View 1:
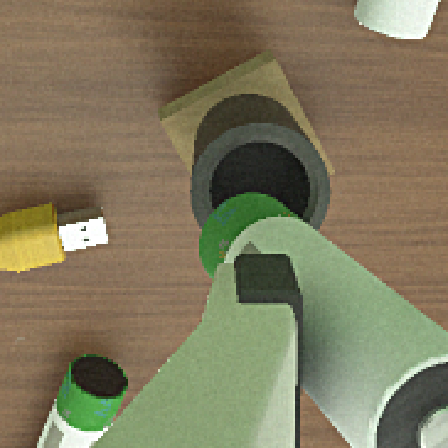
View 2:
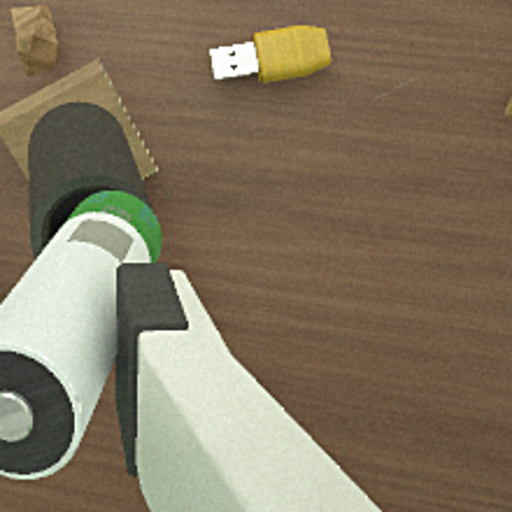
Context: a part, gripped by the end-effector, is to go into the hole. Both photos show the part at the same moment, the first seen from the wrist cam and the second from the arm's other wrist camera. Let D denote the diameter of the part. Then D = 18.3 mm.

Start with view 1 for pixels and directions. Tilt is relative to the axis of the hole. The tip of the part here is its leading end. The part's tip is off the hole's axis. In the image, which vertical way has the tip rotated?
Up
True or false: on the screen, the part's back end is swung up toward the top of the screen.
False
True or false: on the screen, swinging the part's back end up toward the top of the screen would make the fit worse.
False
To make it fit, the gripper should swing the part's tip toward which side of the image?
Right
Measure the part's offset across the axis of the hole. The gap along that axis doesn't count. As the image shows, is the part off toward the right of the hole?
No
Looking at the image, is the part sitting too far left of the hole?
Yes
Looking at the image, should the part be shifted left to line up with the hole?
No
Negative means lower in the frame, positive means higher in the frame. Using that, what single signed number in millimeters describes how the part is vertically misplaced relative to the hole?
-6 mm
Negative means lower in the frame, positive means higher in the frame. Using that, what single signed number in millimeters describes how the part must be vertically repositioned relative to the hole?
+6 mm
